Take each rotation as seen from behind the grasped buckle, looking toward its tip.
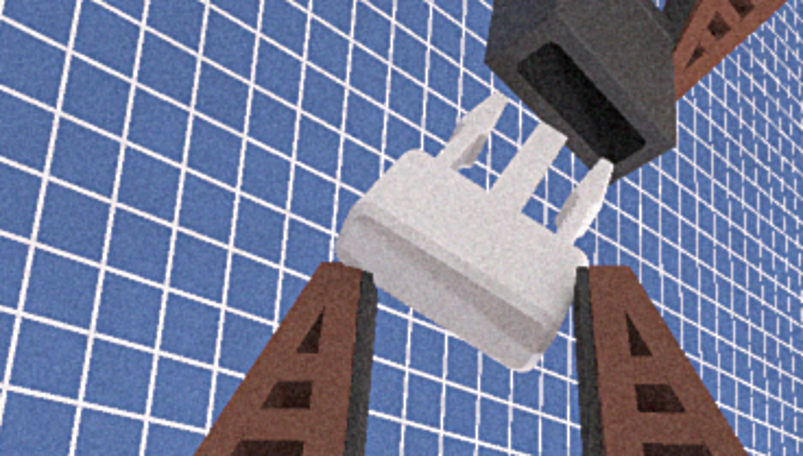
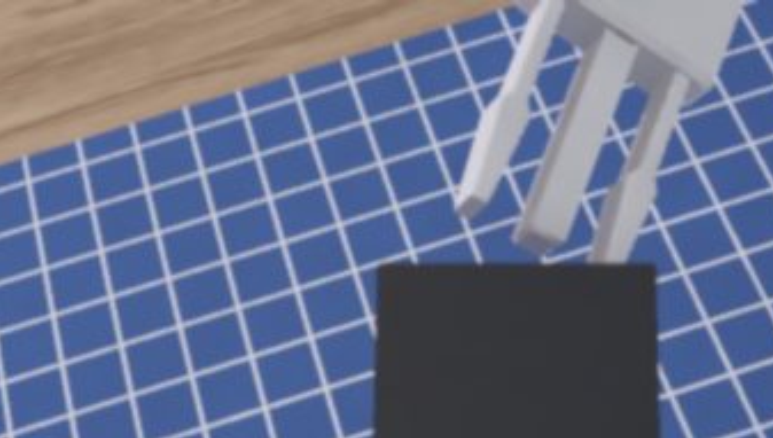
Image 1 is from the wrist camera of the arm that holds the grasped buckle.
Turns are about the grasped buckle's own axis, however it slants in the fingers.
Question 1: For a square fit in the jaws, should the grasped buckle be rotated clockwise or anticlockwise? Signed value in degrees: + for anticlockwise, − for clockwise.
26
